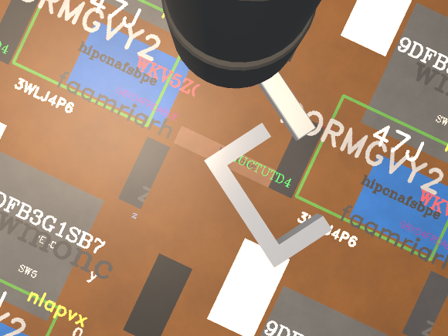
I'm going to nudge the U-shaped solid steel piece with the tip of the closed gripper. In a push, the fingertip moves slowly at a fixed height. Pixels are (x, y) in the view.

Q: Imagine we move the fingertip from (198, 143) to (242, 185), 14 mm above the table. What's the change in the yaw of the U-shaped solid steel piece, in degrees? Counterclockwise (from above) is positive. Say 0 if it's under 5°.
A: 0
